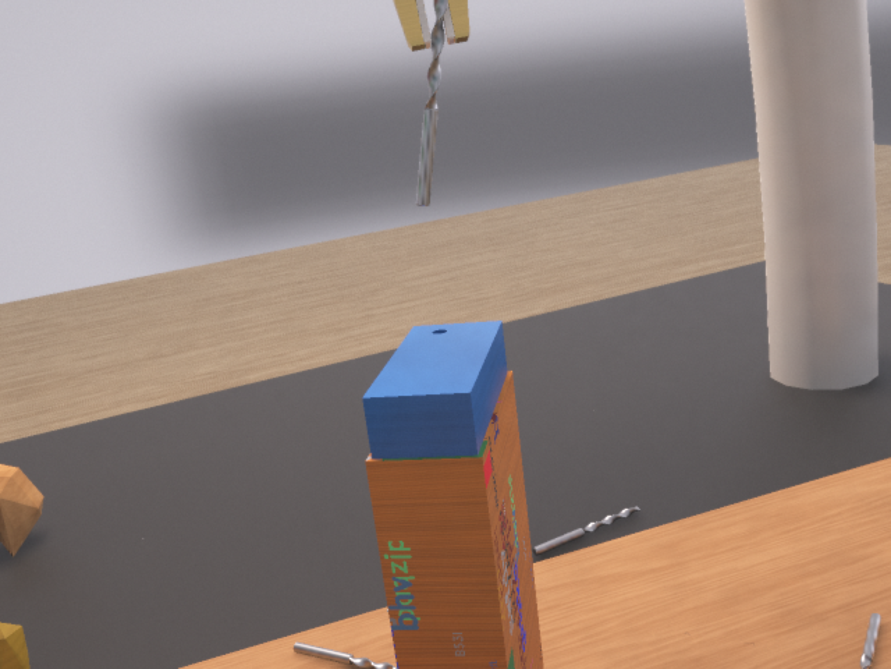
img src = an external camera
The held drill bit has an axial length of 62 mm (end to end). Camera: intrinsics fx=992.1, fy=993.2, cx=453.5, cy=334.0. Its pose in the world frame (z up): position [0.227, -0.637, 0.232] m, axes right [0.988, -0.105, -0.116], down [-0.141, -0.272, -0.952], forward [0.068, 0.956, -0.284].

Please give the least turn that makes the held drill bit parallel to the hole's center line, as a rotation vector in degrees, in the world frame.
[0, -12, 0]

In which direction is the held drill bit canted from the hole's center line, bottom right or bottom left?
left

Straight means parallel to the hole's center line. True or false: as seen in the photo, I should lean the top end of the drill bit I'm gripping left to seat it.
True

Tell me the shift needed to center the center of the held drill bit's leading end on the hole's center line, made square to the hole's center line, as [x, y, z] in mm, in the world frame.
[0.3, 1.8, 0.0]
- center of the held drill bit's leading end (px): (422, 205)
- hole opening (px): (439, 331)
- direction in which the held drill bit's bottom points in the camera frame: [-0.10, 0.96, 0.26]
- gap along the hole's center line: 39.3 mm
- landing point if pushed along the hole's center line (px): (438, 333)
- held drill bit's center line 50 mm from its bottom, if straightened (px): (400, 27)
